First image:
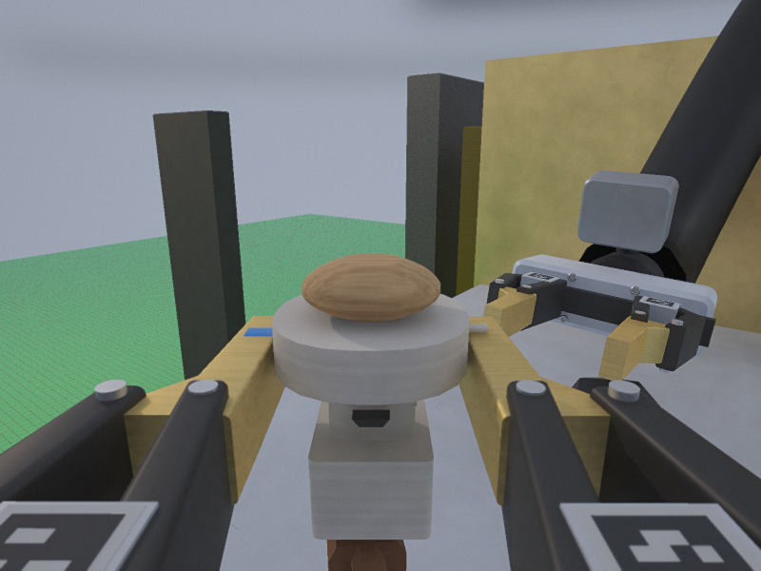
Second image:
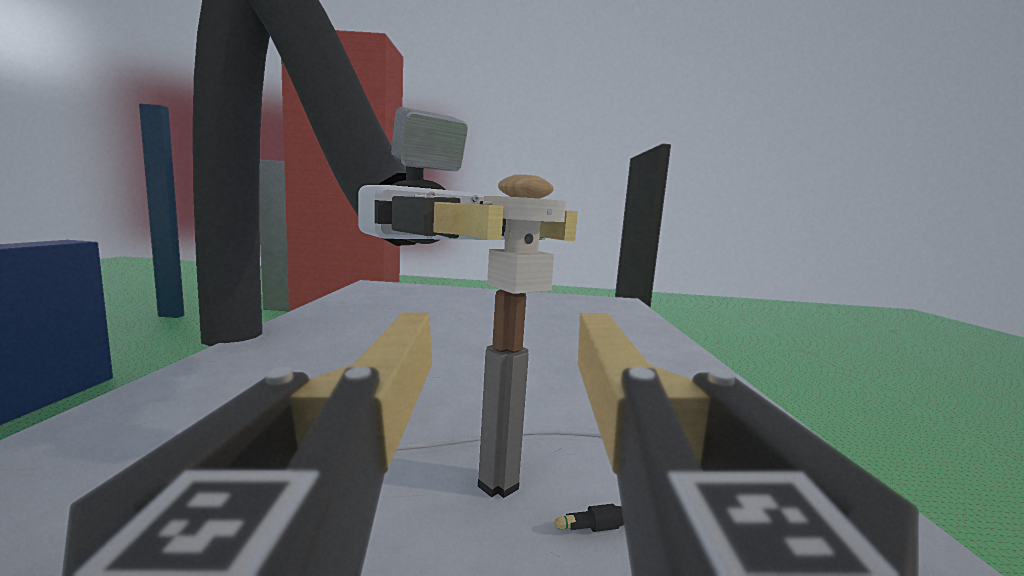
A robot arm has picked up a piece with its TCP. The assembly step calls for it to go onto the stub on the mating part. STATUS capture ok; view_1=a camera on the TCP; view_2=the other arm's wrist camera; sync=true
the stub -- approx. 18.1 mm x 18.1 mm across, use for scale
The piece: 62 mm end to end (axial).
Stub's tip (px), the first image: (365, 538)
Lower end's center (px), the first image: (372, 498)
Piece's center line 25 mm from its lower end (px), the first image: (372, 409)
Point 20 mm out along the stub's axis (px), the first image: (365, 464)
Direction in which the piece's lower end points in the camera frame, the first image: [0.00, 0.96, 0.27]
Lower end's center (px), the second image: (518, 287)
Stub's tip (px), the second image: (511, 290)
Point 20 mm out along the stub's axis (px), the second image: (513, 256)
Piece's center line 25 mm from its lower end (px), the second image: (521, 243)
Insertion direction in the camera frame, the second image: [-0.06, 0.98, 0.18]
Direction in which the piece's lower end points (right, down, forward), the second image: [-0.06, 0.98, 0.18]
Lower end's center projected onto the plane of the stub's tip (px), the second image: (518, 293)
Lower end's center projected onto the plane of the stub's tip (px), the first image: (372, 510)
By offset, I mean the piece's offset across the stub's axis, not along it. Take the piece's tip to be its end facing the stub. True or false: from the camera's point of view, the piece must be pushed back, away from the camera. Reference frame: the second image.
True
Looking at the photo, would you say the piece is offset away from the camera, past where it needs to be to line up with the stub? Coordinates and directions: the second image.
No
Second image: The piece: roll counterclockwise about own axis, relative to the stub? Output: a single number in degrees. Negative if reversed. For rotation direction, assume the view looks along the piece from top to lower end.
-9.0
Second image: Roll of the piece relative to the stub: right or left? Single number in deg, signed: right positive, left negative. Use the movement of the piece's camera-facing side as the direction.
-9.0
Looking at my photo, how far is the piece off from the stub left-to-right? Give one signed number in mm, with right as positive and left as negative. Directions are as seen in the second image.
+4 mm
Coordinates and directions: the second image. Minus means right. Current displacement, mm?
-4 mm
